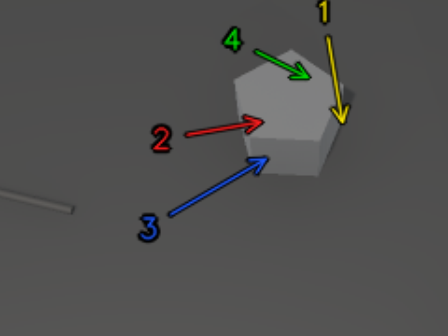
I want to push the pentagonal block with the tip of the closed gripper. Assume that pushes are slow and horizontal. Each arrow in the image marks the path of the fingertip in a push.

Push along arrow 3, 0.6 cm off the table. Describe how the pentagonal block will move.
It slides, and turns counterclockwise by about 20° (seen from above).
